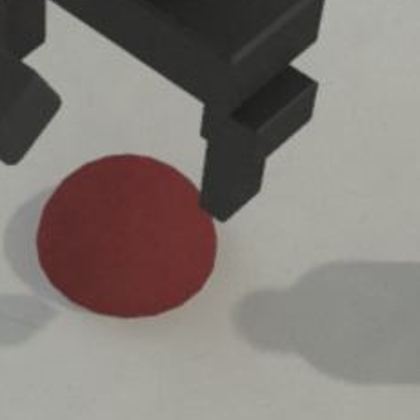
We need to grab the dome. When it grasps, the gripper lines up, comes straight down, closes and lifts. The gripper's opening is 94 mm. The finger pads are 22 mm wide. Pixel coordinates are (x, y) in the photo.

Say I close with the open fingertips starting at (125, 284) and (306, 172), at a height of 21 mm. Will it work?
No.
